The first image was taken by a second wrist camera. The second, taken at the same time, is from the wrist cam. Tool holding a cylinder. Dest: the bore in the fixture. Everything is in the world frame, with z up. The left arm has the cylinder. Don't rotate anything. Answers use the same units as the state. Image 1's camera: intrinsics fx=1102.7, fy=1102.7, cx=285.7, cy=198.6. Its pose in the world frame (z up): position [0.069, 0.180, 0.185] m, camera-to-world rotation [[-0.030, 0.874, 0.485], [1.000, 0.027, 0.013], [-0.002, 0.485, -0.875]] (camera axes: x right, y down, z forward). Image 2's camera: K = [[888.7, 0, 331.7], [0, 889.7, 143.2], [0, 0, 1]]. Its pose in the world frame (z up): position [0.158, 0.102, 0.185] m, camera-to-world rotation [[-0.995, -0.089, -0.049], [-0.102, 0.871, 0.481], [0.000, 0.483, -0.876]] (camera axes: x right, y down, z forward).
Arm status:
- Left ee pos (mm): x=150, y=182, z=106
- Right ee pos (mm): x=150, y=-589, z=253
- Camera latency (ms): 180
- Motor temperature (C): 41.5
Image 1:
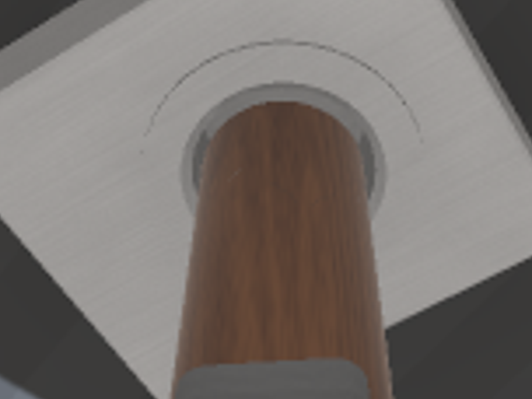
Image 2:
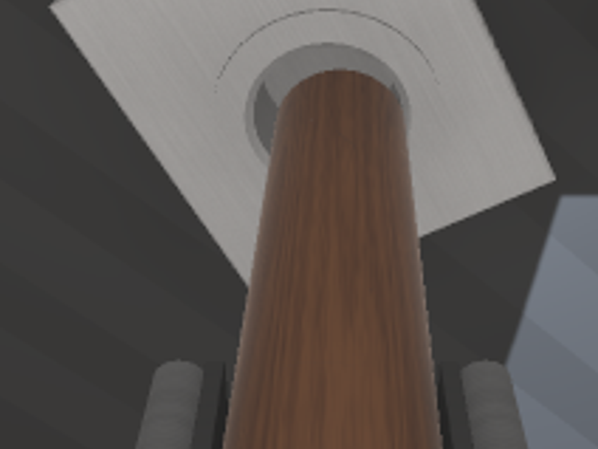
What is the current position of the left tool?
x=150, y=182, z=106
